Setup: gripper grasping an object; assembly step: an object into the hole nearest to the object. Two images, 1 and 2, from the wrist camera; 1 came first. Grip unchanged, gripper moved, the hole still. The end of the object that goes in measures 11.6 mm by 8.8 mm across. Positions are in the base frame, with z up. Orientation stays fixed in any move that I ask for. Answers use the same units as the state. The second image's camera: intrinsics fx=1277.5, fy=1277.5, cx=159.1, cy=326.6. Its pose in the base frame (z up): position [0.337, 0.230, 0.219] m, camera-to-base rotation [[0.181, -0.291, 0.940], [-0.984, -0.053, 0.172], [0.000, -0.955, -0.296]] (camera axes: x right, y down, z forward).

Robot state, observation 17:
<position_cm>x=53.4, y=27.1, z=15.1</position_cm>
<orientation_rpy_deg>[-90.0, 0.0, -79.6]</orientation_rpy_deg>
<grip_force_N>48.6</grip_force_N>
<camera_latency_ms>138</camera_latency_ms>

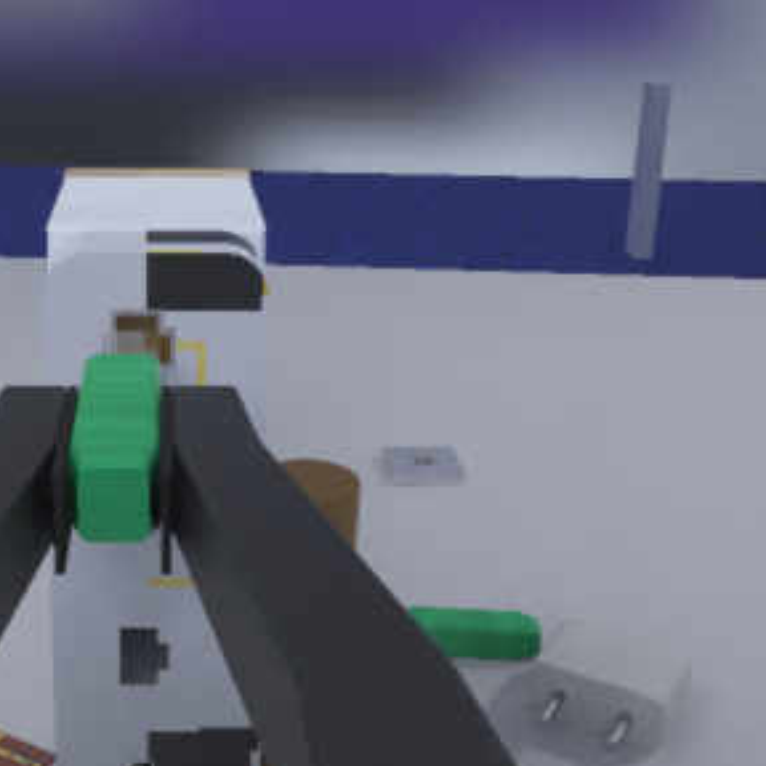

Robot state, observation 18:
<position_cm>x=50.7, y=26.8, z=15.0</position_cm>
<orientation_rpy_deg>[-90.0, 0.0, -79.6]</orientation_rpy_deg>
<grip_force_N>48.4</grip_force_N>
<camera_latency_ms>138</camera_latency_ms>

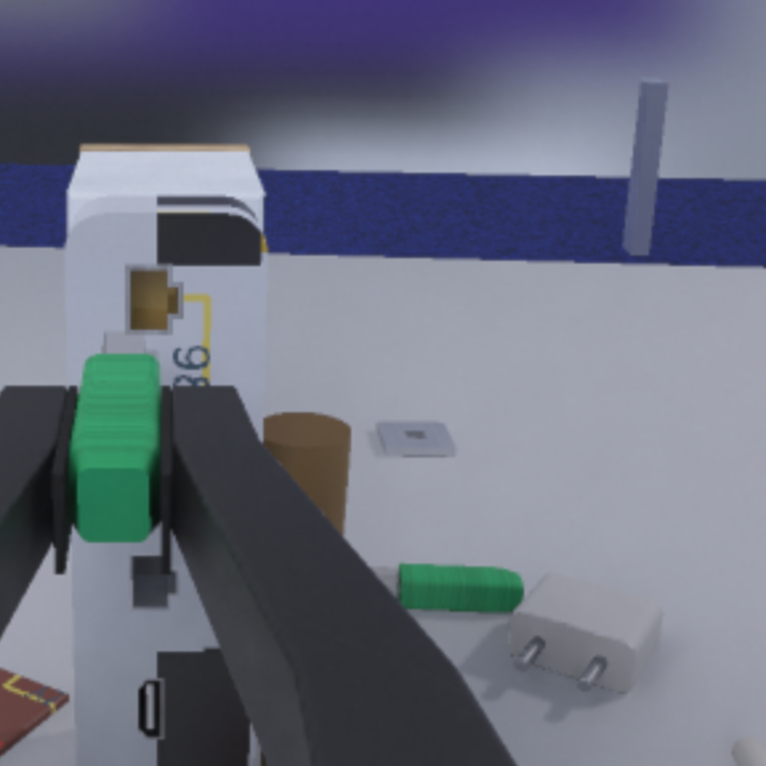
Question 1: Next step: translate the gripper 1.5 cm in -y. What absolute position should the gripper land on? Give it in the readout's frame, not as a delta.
x=50.7, y=25.3, z=15.0
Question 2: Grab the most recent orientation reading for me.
[-90.0, 0.0, -79.6]
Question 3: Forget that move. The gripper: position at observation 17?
x=53.4, y=27.1, z=15.1
